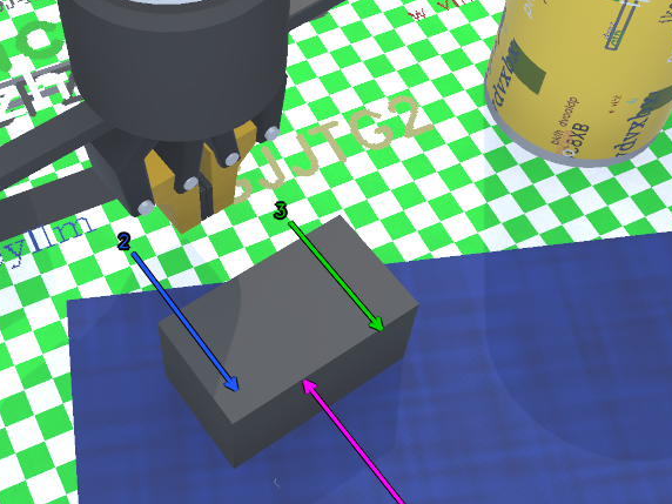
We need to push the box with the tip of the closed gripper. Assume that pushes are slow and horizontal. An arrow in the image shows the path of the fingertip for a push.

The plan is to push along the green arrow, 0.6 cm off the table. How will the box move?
It slides, and turns clockwise by about 45° (seen from above).
